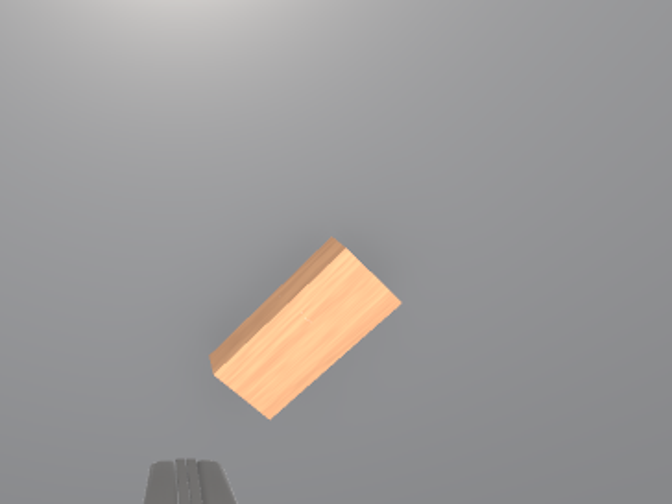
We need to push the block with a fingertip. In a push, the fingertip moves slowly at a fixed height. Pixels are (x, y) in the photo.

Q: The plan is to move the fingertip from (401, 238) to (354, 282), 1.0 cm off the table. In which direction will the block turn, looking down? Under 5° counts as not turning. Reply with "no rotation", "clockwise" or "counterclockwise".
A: no rotation
